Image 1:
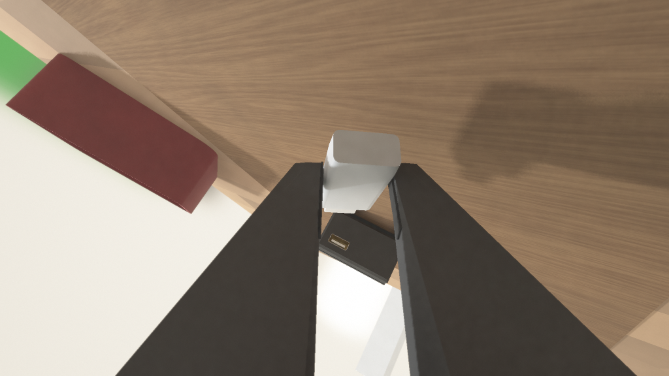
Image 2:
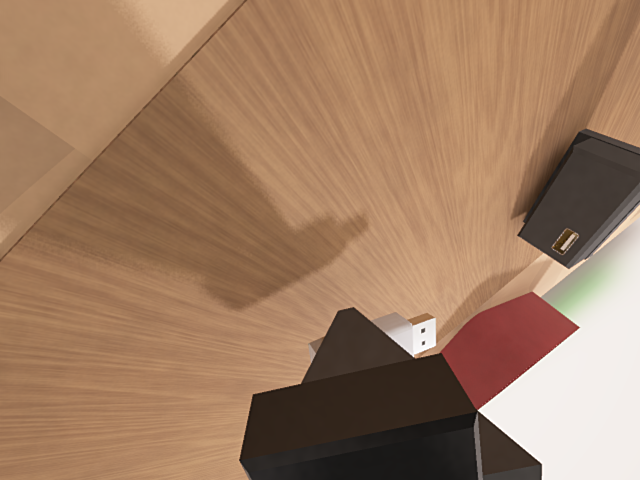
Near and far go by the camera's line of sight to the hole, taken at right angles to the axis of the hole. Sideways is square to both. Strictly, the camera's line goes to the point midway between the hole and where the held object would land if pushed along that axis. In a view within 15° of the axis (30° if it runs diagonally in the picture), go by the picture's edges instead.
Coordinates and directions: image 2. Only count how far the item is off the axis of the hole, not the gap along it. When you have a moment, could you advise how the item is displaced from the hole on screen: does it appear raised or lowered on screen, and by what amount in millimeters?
Lowered, 1.7 mm
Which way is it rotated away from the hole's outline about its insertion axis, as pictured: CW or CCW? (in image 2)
CCW
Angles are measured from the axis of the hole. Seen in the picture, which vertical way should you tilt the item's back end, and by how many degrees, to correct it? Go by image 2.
Down, 9°
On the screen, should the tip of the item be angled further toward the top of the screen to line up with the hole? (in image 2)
Yes
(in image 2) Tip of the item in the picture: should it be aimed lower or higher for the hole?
higher
